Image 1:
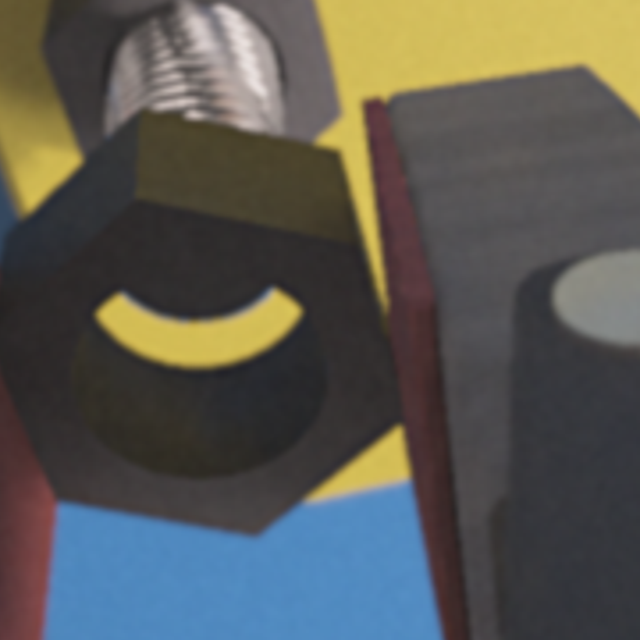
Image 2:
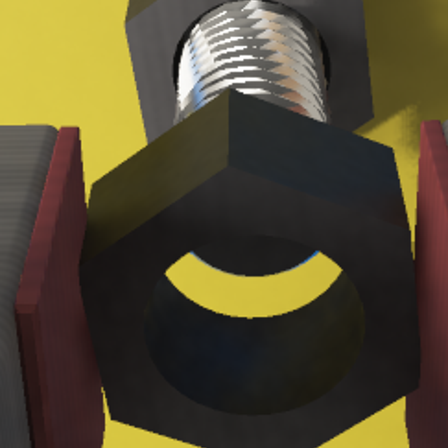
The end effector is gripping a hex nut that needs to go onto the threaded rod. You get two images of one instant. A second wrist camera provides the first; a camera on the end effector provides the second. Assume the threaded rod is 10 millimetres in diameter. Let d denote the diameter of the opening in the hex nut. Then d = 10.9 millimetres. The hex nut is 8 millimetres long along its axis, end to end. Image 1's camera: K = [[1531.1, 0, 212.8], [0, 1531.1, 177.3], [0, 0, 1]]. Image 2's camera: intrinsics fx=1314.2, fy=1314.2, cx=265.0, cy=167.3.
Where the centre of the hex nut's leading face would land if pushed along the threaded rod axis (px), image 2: [252, 212]
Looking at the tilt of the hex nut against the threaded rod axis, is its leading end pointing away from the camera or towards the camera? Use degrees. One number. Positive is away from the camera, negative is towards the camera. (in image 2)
0
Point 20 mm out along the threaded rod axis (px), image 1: [200, 528]
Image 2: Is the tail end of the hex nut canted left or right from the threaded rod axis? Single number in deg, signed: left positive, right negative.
0
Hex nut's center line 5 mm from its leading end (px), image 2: [253, 288]
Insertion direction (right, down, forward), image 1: [-0.02, -0.49, 0.87]
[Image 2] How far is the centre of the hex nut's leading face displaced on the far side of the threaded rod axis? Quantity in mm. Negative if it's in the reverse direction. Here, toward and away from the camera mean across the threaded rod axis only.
+0.2
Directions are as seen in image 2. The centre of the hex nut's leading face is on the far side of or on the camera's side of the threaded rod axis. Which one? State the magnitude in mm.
0.2 mm to the far side
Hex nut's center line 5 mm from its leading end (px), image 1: [199, 332]
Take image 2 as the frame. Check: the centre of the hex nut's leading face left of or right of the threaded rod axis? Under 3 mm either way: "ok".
ok
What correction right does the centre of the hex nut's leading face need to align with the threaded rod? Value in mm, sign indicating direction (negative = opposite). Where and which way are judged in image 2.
+0.1
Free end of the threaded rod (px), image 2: [254, 209]
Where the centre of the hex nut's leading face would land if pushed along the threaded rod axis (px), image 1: [198, 242]
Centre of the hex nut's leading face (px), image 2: [252, 236]
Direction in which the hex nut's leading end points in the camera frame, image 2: [-0.02, -0.49, 0.87]
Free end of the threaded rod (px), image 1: [196, 245]
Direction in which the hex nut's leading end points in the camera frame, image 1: [-0.02, -0.49, 0.87]
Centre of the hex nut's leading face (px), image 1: [198, 271]
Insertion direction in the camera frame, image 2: [-0.02, -0.49, 0.87]
